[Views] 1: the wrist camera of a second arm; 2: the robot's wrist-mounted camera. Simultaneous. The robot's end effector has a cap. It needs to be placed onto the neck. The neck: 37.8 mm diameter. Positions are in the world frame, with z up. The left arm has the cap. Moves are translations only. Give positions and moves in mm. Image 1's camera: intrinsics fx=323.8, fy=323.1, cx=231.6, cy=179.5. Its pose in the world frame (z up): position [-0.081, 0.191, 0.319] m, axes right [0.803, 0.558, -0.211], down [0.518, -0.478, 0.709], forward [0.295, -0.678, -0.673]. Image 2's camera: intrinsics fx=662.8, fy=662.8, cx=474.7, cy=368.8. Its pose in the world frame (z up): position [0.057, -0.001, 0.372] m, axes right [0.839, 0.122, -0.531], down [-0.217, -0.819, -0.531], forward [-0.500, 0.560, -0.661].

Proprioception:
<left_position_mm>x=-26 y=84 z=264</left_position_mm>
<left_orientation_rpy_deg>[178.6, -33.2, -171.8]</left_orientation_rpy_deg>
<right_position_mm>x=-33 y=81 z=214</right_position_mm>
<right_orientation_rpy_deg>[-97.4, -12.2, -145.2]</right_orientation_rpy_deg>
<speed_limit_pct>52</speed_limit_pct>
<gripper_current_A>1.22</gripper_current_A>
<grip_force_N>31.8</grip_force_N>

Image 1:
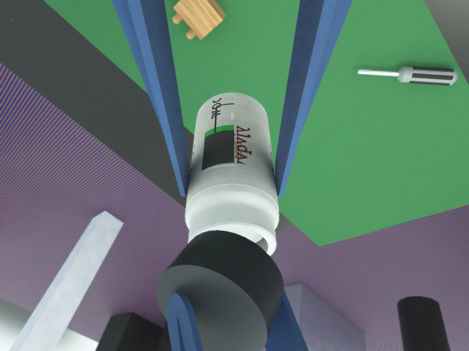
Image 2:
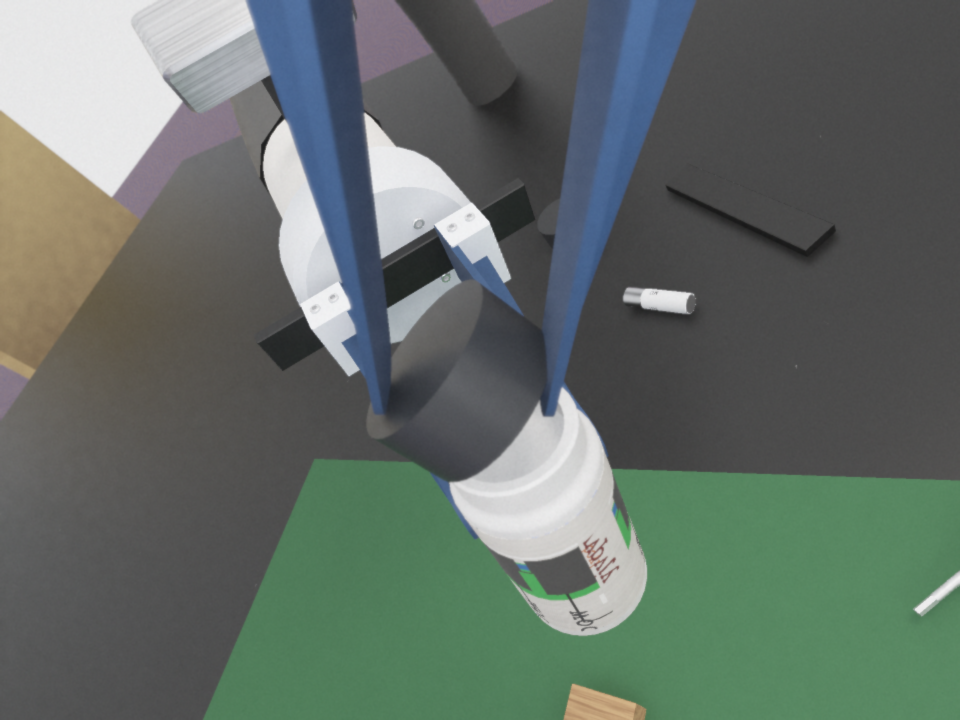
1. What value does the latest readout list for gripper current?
1.22 A
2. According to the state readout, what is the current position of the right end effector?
x=-33 y=81 z=214
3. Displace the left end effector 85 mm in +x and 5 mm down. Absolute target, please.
x=59 y=84 z=259
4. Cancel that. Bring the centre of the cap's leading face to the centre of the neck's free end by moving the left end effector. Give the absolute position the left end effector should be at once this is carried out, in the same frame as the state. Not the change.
x=-28 y=83 z=252
